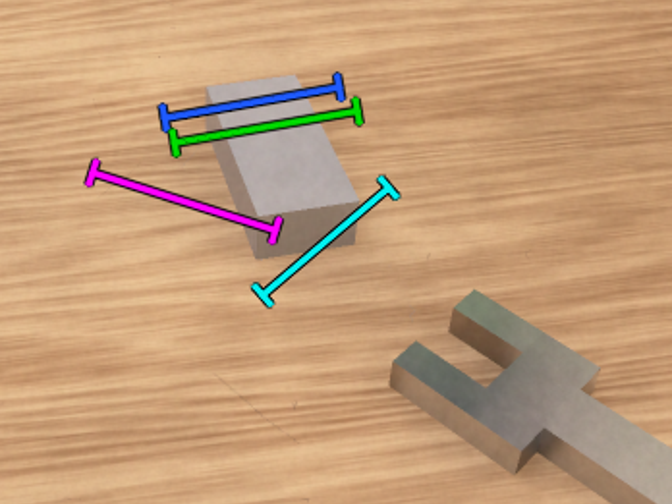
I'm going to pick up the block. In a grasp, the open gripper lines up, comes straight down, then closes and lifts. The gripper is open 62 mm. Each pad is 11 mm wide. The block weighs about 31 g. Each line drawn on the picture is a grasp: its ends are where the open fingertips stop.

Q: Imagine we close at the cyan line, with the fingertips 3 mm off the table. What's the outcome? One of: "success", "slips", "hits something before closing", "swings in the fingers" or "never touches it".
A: slips
